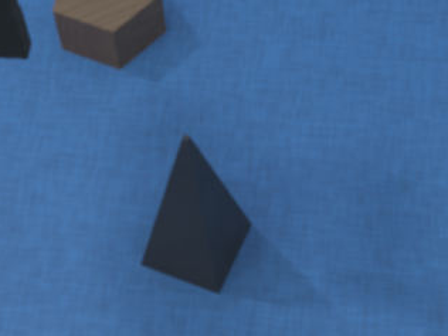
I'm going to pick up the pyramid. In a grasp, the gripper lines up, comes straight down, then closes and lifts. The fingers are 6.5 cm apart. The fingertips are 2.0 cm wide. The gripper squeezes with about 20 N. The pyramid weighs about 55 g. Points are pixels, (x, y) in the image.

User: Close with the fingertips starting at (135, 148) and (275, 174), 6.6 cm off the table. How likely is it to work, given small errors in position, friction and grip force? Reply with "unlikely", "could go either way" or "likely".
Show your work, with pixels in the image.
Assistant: Way in: clear.
The fingers overlap it by 2.8 cm from their tips.
Width at the pads: 1.5 cm
Once gripped, the pads press on it about 10° from head-on.
Weight: about 55 g
Center of mass: (194, 219), 0.3 cm horizontally from the middle of where it's gripped
The pads can hold that.
Answer: likely
